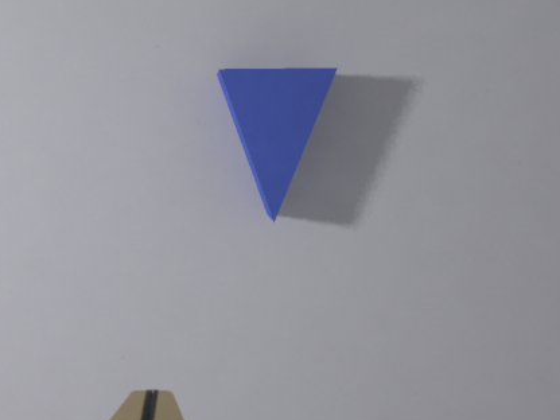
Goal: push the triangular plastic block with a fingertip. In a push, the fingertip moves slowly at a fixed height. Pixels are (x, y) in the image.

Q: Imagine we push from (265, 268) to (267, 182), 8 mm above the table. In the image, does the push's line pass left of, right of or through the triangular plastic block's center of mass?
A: Through it

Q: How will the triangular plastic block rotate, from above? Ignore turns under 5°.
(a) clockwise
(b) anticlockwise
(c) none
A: c
